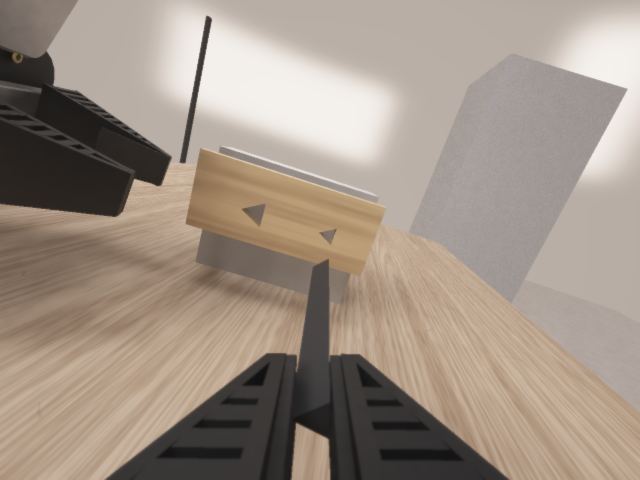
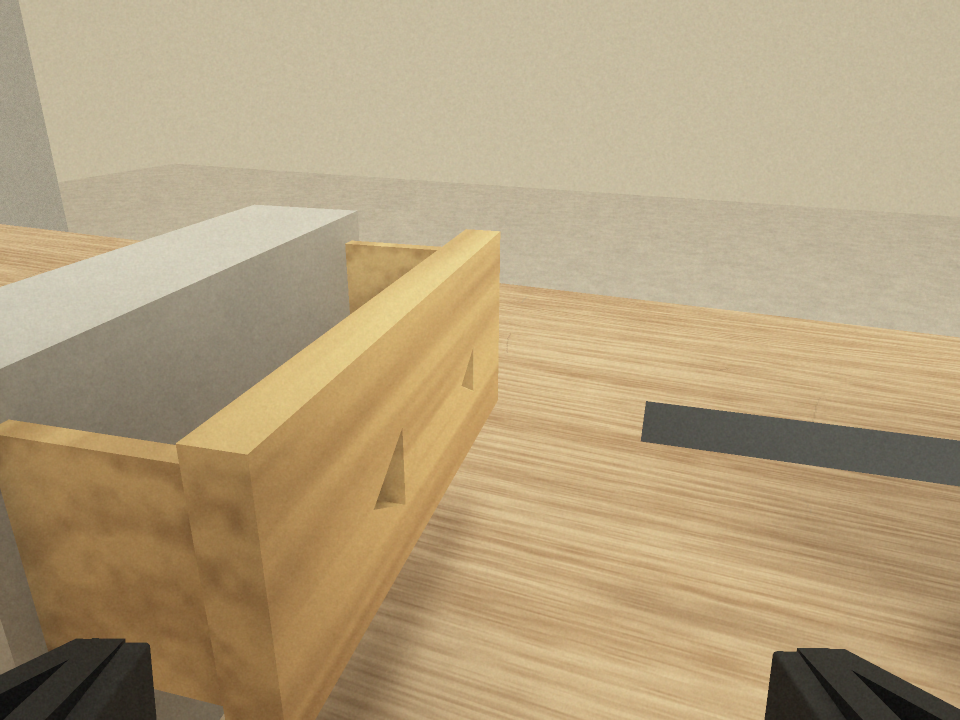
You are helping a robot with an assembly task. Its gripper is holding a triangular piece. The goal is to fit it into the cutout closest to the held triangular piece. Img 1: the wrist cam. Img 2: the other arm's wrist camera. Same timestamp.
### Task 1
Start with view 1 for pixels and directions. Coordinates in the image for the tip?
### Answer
(323, 267)

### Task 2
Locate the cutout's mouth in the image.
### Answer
(328, 235)

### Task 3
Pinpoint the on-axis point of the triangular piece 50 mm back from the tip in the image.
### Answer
(319, 341)

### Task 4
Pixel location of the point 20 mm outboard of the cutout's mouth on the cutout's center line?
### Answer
(330, 247)

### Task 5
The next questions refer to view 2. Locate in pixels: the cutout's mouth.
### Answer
(469, 374)

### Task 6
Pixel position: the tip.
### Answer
(643, 424)

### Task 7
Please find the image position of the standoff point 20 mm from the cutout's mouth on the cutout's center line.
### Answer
(577, 386)

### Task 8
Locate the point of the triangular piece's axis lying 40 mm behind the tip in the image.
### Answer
(896, 458)

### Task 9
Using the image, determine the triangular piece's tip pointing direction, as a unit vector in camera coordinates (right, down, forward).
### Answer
[-0.96, -0.11, 0.26]

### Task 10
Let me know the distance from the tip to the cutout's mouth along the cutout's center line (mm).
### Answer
32 mm

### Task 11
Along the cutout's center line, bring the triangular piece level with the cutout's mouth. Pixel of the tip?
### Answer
(467, 403)

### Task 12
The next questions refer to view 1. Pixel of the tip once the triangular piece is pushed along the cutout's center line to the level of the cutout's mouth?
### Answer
(322, 244)

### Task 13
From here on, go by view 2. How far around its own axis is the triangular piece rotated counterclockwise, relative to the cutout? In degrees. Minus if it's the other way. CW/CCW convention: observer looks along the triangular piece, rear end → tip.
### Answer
16.3

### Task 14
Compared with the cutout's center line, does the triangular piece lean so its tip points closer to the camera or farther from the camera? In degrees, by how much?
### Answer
farther, 1.4 deg

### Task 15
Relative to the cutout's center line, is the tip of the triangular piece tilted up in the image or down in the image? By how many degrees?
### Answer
up, 0.7 deg
